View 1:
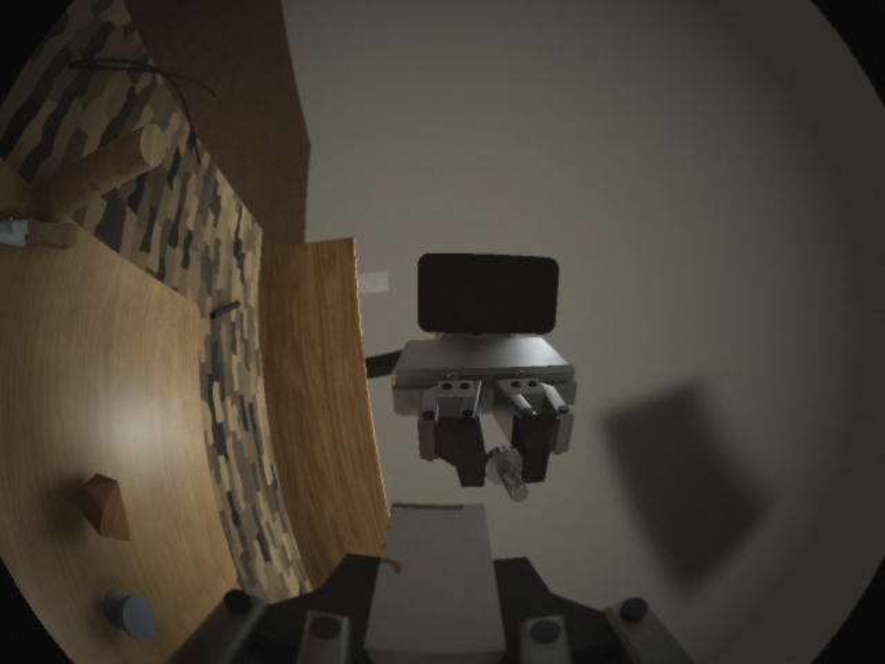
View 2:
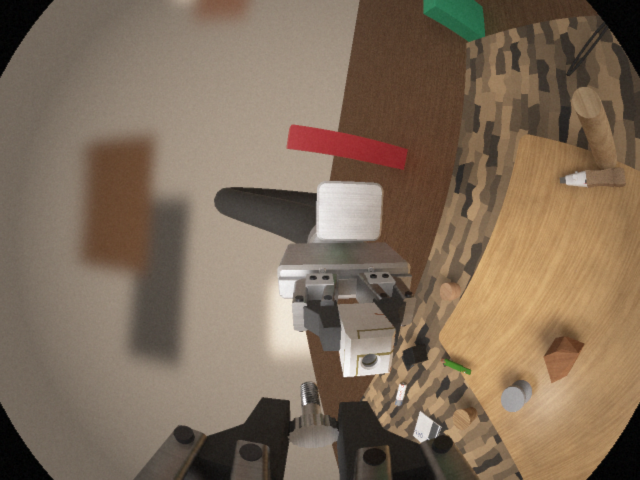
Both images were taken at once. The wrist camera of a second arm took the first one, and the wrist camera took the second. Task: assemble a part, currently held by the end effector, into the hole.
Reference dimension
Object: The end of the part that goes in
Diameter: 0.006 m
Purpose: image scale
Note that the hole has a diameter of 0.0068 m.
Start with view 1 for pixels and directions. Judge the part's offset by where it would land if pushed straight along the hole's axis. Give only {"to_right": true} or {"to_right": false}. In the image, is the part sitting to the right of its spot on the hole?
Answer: {"to_right": true}
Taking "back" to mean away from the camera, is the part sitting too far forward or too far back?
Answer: too far back
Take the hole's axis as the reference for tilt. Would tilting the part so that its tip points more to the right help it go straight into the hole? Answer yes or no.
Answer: no
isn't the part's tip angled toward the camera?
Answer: yes
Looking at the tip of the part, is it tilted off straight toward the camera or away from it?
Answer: Toward
